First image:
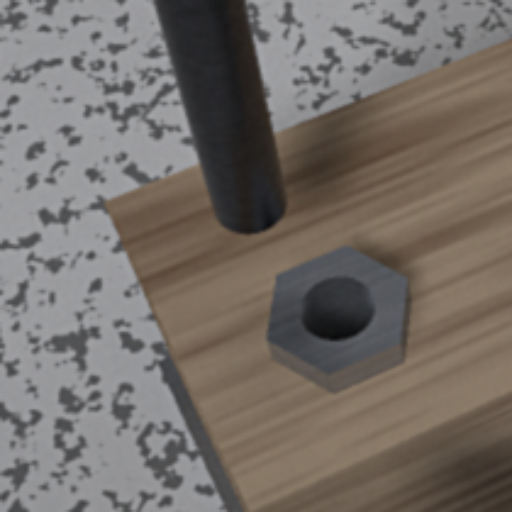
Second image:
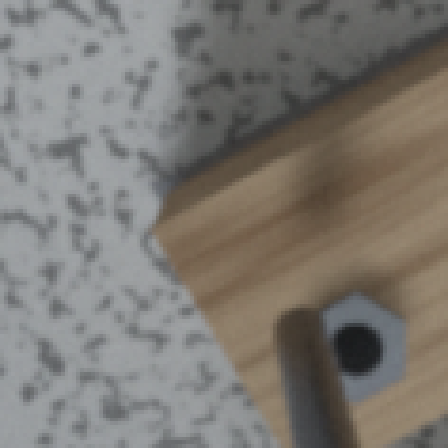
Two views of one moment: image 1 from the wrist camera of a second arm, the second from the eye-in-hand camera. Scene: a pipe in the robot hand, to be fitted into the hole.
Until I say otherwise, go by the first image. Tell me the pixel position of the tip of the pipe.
(250, 202)

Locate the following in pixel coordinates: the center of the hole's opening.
(337, 308)

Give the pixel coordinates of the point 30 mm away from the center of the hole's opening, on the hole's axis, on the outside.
(289, 126)

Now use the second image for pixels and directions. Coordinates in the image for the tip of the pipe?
(301, 333)

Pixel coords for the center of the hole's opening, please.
(356, 349)

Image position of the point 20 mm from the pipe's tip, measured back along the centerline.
(311, 378)

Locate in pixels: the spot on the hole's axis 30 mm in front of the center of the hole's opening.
(362, 403)

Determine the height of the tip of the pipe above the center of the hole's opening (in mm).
11.6

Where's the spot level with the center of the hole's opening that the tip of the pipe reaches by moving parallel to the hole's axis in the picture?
(301, 314)

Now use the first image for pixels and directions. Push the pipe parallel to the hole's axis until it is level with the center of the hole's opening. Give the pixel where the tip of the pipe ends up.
(270, 267)

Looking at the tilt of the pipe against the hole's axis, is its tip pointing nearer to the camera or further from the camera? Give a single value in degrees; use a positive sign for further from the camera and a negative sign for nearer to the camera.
4

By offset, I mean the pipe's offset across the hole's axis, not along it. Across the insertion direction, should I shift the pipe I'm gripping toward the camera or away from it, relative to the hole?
I should shift it toward the camera.

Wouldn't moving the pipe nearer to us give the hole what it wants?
Yes

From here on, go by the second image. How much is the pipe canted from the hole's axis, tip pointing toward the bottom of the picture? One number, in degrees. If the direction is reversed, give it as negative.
-4

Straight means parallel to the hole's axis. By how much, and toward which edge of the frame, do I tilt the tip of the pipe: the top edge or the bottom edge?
4° toward the bottom edge
